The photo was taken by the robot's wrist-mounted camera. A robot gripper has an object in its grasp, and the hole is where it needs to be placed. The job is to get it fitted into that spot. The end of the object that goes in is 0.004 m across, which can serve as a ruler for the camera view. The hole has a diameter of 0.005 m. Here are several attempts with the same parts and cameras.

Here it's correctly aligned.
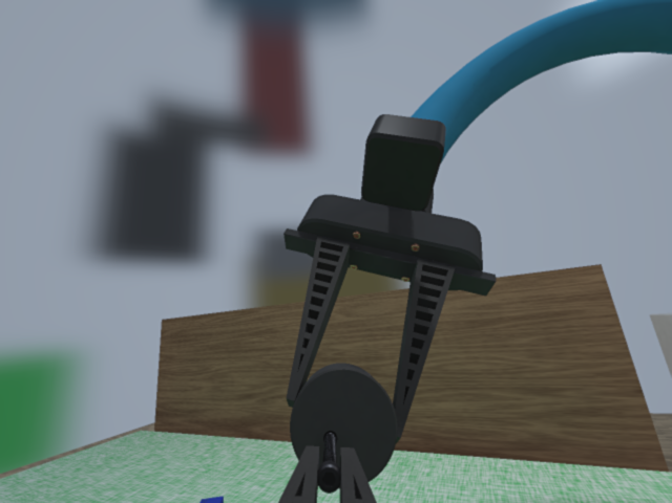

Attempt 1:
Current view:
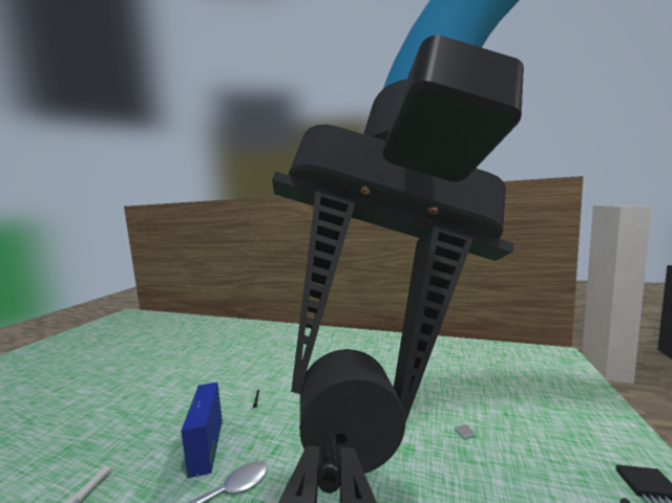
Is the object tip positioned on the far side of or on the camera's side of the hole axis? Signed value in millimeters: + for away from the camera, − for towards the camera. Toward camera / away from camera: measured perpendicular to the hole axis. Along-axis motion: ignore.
-1.9
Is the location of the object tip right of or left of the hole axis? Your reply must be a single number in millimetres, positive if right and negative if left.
-3.5
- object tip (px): (330, 438)

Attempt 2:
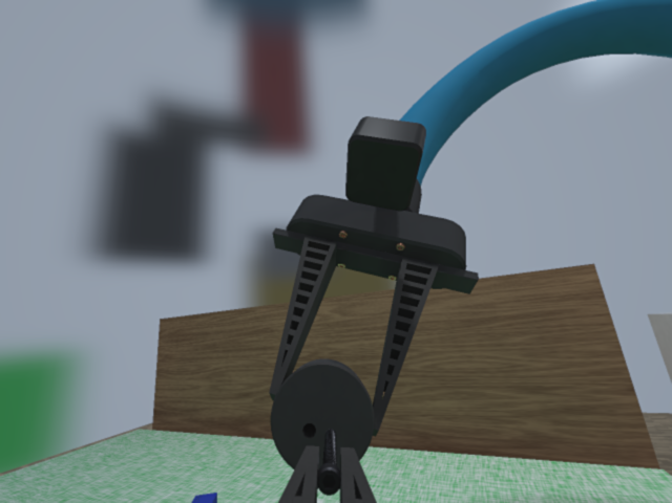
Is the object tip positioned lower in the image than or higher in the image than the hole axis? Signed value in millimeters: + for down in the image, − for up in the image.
+0.2
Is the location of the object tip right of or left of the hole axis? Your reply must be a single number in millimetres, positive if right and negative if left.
+7.9
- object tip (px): (330, 434)
